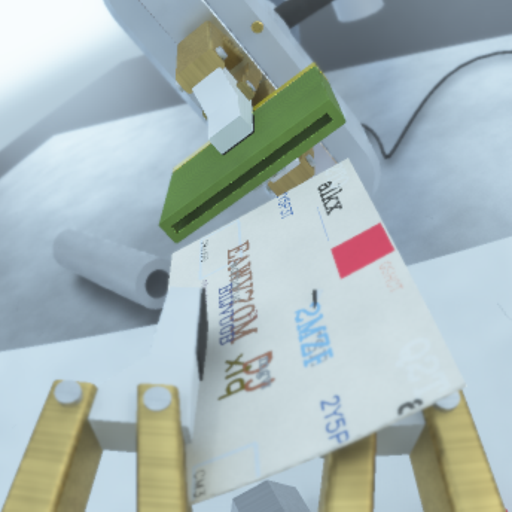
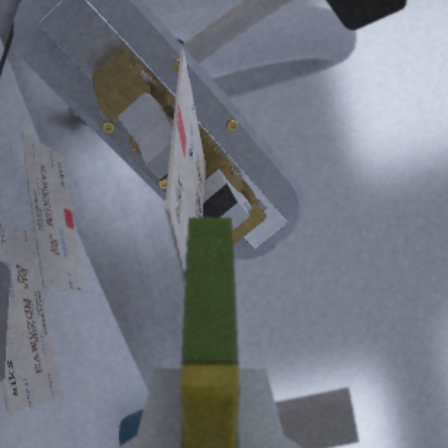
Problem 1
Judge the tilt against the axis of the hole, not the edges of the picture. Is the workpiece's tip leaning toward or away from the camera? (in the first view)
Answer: It's leaning away from the camera.
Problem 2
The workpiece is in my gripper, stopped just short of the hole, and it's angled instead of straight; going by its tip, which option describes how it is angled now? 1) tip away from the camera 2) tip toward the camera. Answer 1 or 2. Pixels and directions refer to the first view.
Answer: 1
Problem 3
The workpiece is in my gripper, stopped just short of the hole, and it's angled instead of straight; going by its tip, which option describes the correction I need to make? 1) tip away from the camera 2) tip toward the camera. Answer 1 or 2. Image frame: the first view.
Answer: 2
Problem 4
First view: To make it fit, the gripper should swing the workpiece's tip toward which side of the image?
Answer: Right
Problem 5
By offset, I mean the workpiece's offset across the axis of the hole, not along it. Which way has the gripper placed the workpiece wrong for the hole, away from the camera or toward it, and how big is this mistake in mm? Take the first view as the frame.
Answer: Away from the camera, 4 mm.
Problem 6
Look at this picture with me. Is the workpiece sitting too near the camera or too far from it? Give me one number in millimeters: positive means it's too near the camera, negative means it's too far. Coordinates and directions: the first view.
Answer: -4 mm
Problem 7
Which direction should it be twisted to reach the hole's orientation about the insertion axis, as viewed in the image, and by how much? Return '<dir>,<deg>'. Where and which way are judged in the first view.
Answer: counterclockwise,8
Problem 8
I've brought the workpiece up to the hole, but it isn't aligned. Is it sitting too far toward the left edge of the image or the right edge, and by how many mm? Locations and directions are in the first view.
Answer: The right edge, 2 mm
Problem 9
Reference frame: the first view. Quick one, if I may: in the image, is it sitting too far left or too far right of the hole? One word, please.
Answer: right
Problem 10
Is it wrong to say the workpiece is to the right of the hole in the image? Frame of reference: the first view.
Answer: No
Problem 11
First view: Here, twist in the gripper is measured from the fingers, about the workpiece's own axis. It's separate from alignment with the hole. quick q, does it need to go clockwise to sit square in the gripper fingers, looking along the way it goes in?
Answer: yes
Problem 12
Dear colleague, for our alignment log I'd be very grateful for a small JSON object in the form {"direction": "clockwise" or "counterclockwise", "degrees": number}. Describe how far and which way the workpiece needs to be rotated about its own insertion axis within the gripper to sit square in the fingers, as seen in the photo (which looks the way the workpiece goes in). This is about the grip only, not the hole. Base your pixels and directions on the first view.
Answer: {"direction": "clockwise", "degrees": 30}
